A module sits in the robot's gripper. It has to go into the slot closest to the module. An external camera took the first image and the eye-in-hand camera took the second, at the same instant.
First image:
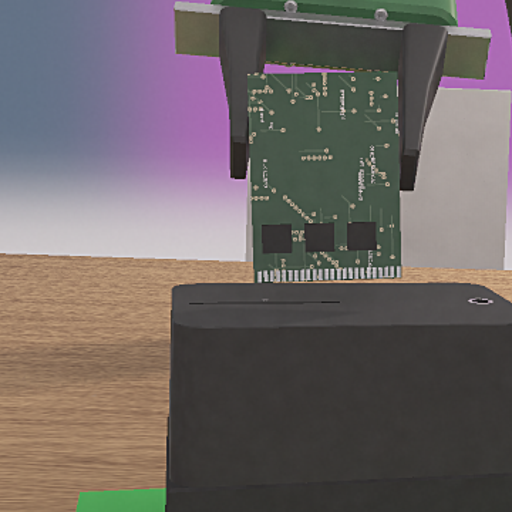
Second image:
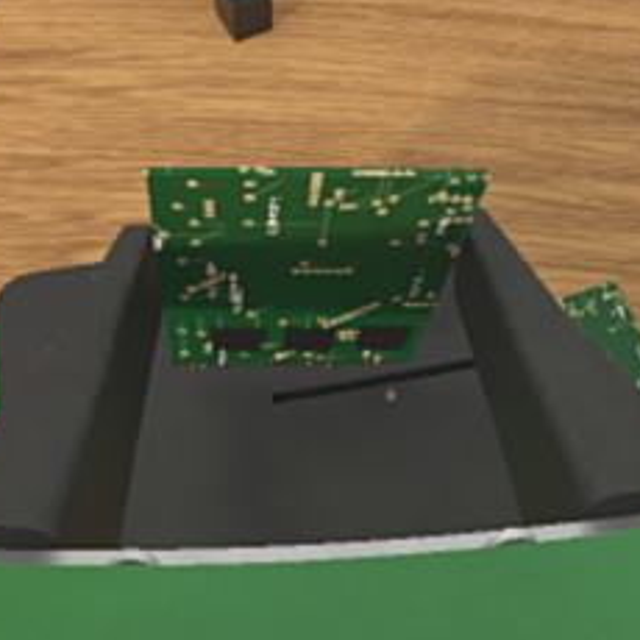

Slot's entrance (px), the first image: (266, 302)
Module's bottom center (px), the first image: (328, 280)
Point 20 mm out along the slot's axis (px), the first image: (267, 243)
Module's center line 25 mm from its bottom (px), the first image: (326, 206)
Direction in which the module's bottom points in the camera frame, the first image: [0.02, 1.00, 0.09]
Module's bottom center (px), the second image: (291, 363)
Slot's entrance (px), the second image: (386, 378)
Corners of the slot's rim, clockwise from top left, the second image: (271, 393), (494, 353), (497, 363), (273, 404)
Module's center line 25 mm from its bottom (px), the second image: (299, 310)
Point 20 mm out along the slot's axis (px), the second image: (396, 342)
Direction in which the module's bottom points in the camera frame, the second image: [-0.12, 0.51, 0.85]
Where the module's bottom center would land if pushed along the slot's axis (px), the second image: (291, 377)
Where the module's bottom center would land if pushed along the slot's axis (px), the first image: (327, 304)
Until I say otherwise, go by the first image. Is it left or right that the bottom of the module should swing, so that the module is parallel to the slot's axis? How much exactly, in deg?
3.2° left
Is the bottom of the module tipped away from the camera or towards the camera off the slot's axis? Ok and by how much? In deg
0.5° away
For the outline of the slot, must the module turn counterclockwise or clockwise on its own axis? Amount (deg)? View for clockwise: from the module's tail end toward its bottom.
8.0° counterclockwise
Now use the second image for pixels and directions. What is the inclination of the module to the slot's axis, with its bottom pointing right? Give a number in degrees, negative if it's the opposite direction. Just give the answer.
-3.1
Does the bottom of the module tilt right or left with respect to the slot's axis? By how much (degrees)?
3.1° left
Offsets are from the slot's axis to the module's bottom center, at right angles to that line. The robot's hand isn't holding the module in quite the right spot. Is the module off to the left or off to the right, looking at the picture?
It's off to the left.
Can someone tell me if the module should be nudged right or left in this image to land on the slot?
It should be nudged right.
